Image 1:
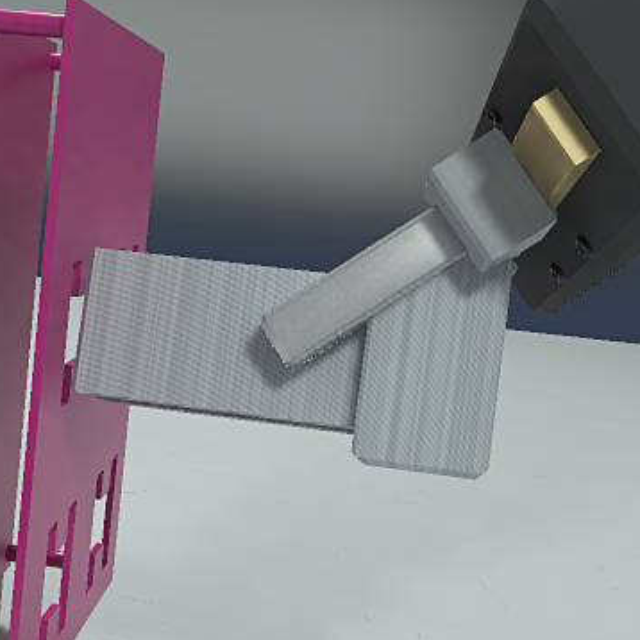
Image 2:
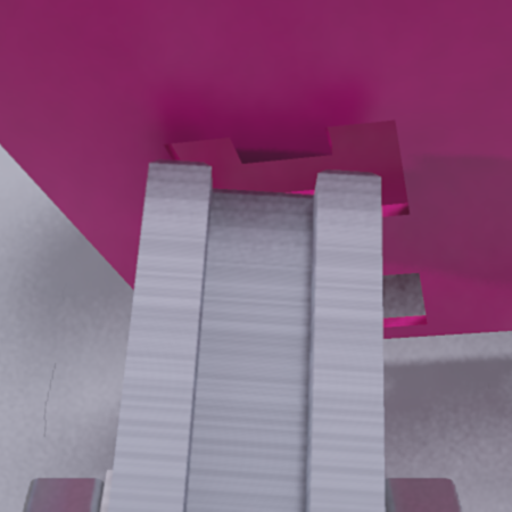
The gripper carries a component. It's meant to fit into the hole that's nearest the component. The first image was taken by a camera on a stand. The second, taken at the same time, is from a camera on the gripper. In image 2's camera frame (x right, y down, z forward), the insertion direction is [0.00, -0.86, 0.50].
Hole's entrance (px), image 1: (81, 328)
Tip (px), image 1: (95, 327)
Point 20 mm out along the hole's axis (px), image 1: (168, 338)
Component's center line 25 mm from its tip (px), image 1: (205, 341)
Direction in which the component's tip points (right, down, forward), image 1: [-0.97, -0.12, 0.19]
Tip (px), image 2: (261, 207)
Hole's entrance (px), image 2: (295, 182)
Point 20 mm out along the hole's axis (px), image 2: (300, 311)
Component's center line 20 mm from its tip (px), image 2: (254, 341)
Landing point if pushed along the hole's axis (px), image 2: (261, 181)
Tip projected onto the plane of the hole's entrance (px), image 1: (77, 325)
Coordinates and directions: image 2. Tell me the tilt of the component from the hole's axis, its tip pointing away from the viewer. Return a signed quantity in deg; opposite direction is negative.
0
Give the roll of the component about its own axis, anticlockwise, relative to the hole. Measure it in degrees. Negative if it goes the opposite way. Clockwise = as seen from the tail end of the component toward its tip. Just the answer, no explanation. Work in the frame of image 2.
-13
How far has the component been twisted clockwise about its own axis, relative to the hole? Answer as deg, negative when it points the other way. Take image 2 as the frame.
13
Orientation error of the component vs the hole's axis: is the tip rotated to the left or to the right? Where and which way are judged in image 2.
Right
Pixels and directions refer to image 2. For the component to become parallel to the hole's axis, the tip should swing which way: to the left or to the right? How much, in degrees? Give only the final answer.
4 degrees left
